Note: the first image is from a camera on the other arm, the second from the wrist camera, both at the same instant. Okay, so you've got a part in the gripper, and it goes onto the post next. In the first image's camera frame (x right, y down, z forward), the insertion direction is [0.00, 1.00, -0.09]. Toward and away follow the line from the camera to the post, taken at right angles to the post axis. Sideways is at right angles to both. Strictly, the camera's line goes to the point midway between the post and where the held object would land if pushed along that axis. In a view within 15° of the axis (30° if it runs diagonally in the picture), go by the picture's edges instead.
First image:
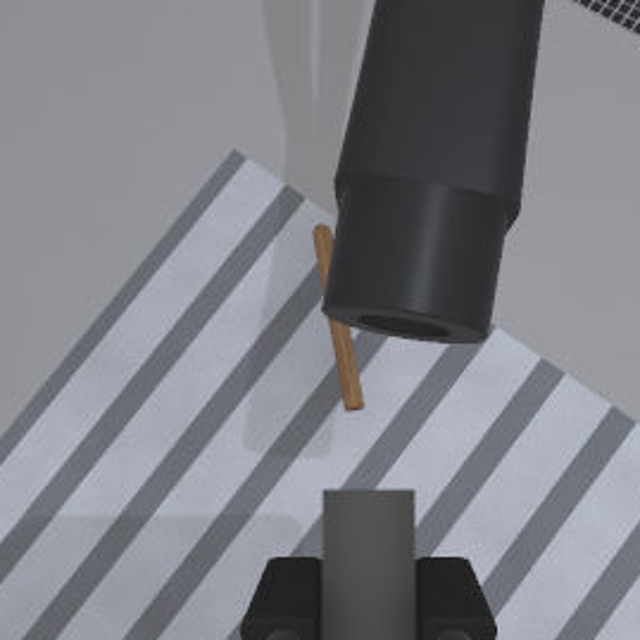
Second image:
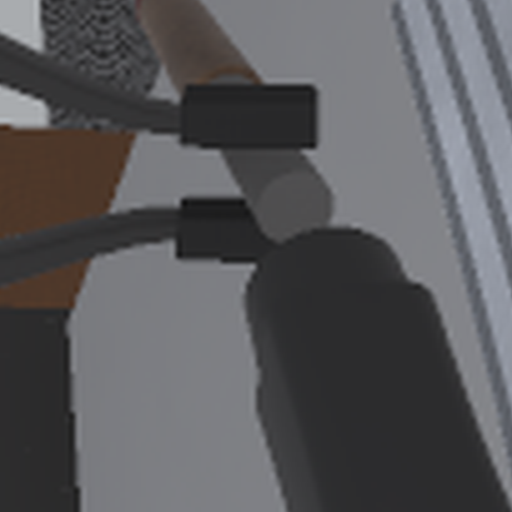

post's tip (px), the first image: (368, 490)
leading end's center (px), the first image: (403, 326)
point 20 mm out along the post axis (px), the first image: (368, 339)
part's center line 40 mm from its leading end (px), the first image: (453, 36)
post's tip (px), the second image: (295, 208)
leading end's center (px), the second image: (324, 292)
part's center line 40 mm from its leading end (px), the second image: (384, 480)
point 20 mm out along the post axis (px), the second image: (327, 257)
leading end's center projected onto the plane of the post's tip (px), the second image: (290, 236)
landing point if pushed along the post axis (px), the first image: (404, 490)
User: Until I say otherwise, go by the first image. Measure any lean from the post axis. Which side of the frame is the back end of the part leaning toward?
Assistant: Right
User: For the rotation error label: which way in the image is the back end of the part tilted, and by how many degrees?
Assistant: Right, 10°
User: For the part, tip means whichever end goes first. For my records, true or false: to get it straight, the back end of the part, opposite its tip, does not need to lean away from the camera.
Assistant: False
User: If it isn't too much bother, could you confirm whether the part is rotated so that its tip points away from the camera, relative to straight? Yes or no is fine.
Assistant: Yes
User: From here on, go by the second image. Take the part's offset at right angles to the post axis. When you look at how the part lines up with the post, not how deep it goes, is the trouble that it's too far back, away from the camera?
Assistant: Yes
